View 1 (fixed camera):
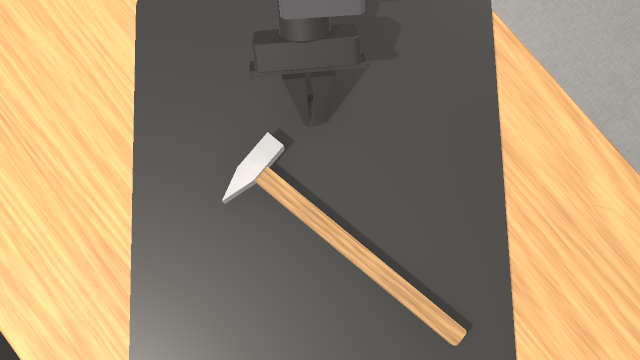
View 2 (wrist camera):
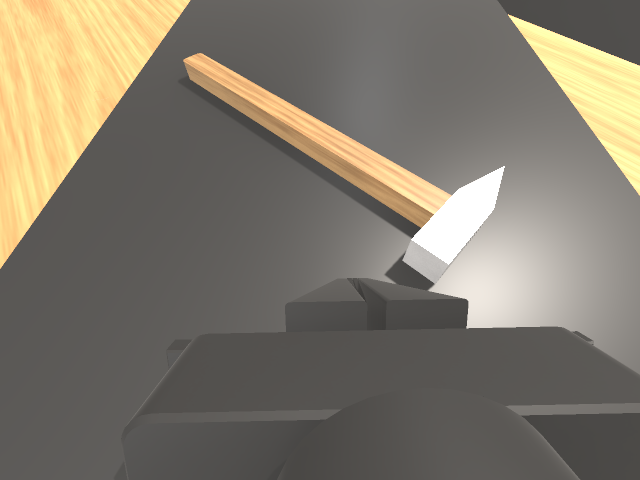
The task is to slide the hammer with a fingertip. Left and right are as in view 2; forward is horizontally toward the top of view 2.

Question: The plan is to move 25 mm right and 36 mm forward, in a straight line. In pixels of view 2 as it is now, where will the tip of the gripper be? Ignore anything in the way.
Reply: [395, 229]

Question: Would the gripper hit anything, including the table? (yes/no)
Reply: yes

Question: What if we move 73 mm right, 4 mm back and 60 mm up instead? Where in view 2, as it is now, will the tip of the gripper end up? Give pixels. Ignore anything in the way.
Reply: [618, 218]

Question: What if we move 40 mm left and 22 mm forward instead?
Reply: [269, 252]

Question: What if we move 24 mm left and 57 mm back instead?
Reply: [293, 440]

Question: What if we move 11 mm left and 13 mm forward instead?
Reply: [326, 266]
